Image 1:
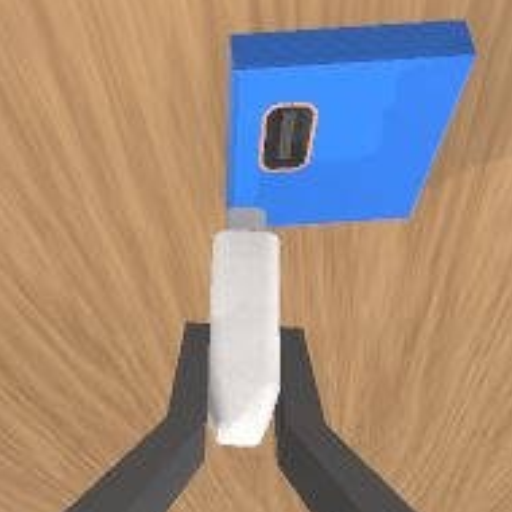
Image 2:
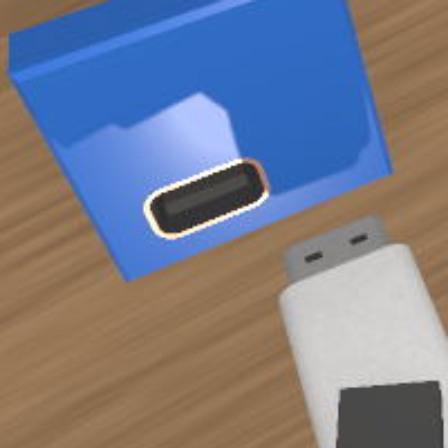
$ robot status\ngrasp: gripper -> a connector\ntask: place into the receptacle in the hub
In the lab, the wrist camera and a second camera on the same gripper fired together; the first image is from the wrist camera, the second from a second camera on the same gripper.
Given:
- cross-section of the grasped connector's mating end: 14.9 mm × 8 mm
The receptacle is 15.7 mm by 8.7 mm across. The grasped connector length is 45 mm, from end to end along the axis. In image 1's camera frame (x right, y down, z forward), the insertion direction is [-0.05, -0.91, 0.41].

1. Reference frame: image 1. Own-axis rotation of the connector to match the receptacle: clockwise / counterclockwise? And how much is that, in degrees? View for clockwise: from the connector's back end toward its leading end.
Counterclockwise, 2.3°
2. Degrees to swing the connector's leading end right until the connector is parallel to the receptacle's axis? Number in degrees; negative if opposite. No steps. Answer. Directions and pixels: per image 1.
-5.8
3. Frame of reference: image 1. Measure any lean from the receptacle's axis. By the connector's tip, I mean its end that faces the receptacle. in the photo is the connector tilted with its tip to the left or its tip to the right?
right
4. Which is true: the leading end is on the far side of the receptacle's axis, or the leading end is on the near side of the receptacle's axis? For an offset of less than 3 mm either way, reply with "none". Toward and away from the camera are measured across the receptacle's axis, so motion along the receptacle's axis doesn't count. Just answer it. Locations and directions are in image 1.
Far side
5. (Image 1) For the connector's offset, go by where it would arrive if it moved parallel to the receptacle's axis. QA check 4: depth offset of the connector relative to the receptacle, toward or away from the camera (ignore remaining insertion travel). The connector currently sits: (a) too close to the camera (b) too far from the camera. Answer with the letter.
b
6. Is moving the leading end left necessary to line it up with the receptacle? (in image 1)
No
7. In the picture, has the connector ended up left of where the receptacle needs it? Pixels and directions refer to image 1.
Yes
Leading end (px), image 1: [244, 230]
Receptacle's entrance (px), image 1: [287, 139]
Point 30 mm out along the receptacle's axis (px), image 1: [306, 268]
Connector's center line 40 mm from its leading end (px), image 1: [240, 407]
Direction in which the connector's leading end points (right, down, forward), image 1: [0.05, -0.91, 0.41]
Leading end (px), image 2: [334, 245]
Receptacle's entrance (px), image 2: [208, 198]
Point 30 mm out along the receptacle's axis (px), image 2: [246, 377]
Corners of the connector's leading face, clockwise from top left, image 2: [278, 249], [379, 210], [385, 241], [289, 280]
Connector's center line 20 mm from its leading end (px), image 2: [377, 371]
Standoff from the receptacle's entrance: 9.7 mm
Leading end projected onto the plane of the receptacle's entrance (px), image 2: [317, 198]
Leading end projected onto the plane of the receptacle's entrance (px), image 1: [240, 194]
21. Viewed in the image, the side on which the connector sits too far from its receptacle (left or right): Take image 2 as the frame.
Right
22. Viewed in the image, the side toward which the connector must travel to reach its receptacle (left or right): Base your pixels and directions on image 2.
Left
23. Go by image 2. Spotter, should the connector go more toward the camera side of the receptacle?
Yes
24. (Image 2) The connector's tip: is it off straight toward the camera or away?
Toward, by 5.9°.
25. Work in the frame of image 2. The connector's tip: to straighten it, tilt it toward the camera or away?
Away, by 5.9°.
